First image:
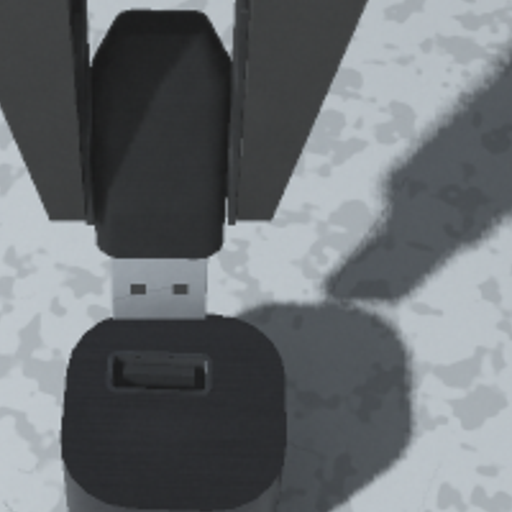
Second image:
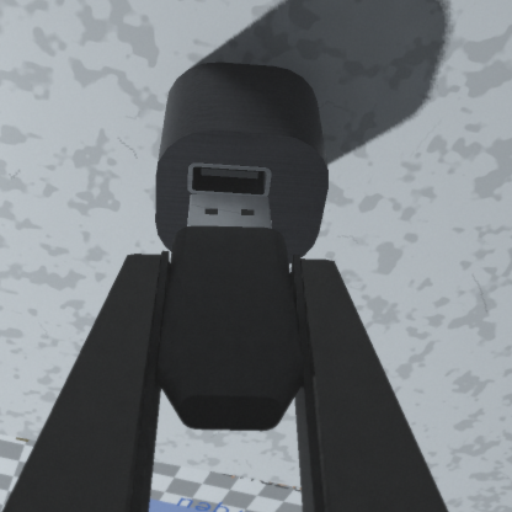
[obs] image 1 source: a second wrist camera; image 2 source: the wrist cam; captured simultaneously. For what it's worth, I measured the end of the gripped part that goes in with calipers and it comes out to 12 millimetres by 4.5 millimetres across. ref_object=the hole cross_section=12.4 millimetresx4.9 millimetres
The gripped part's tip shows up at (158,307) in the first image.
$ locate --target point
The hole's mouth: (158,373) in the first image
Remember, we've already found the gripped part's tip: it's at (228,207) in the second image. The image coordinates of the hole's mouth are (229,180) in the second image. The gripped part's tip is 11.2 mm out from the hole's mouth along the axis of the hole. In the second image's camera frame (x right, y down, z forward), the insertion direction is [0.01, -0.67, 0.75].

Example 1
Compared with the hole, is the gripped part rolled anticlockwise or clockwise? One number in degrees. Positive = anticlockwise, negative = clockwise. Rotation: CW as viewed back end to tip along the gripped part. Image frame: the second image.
3
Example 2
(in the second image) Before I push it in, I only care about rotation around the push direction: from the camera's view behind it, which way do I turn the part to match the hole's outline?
Clockwise
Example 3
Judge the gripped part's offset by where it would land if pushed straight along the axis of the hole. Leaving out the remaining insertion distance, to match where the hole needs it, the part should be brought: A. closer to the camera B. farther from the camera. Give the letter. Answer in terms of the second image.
B
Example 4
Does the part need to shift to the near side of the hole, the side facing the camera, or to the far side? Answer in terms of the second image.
far
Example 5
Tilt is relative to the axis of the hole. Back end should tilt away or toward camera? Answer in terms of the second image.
away
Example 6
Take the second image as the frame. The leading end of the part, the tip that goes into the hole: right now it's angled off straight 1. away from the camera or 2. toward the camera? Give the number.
1
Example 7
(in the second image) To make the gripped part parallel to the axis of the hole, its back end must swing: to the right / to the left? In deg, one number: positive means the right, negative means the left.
-1
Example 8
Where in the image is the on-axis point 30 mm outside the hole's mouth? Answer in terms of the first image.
(158,241)
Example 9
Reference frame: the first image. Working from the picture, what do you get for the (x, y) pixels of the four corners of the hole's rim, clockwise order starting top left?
(113,355), (205,359), (204,390), (111,387)
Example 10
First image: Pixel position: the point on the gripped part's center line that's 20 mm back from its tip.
(160,191)
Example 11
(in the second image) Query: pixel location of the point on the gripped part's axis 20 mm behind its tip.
(229,278)
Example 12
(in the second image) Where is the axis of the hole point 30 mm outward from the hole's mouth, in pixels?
(226,309)
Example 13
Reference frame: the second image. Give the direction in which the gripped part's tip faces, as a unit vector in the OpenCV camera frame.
[0.00, -0.52, 0.85]
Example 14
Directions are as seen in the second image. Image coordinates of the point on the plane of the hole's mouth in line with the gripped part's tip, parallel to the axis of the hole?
(229,165)
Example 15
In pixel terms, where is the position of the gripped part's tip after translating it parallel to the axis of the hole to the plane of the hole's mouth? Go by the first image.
(158,353)
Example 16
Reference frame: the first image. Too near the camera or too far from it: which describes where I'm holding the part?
Too far from it.
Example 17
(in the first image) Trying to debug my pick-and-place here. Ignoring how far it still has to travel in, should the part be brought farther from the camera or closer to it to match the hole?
Closer
